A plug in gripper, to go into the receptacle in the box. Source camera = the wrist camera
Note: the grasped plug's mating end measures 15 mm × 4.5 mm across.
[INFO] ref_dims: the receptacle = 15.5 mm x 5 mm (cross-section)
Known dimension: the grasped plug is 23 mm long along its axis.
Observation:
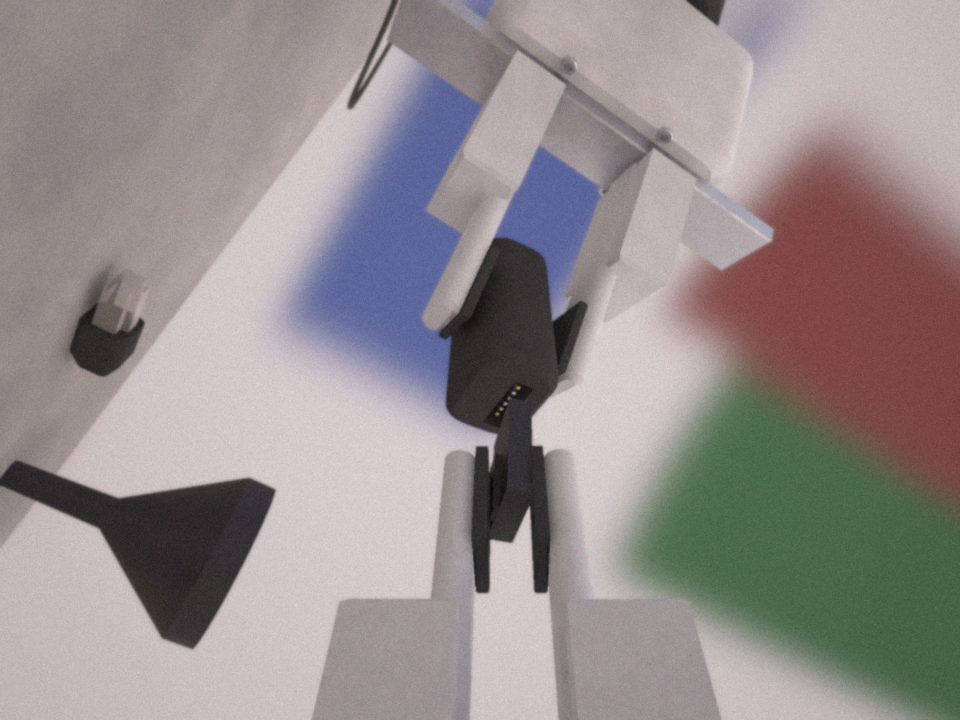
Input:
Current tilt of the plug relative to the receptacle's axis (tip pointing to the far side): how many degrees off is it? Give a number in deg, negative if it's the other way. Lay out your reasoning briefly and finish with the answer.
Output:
Tip at (512, 423)
20 mm back along its center line: (510, 505)
If it were straight, that would be at (514, 506)
The difference has a component of 1.1 px to the near side
At about 3.11 px/mm, that's 1.1 / 3.11 = 0.4 mm
Its back end leans asin(0.4 / 20) = 1° that way, so its tip points to the far side
Answer: +1
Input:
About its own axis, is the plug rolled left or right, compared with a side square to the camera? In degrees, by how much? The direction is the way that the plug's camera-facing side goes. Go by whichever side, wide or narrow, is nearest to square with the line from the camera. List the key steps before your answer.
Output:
Across its tip, its midline runs from (501, 421) to (522, 425)
Square to the camera, that would run from (501, 423) to (523, 423)
So it's rolled about 13° right
Answer: 13° right
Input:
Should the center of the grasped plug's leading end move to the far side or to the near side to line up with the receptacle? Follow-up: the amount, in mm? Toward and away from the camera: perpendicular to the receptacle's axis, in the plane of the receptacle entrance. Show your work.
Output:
Tip at (512, 423), receptacle at (507, 406)
Gap along the axis ≈ 11.7 mm
Pushed straight in, it lands at (511, 383)
Its miss has a component of 22.6 px to the near side
Scale that way ≈ 3.07 px/mm
Offset = 22.6 / 3.07 = 7.4 mm
Answer: 7.4 mm to the far side
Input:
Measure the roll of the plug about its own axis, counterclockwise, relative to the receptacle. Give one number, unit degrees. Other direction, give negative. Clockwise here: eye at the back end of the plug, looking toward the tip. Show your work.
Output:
Across its tip, its midline runs from (501, 421) to (522, 425)
Matched to the receptacle, that would run from (502, 419) to (521, 427)
So it's rolled about 16° counterclockwise
Answer: +16
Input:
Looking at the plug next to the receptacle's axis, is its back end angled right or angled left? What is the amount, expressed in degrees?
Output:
2° left
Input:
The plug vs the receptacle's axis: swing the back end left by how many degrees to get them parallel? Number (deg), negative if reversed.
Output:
-2
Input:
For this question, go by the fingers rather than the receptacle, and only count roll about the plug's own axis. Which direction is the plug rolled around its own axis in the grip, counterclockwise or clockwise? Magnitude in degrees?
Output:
14° clockwise
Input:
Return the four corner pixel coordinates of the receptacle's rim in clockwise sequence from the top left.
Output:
(514, 381), (534, 388), (501, 428), (482, 422)
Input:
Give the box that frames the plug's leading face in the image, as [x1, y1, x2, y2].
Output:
[493, 396, 532, 447]
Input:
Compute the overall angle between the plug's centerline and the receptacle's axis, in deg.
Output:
2
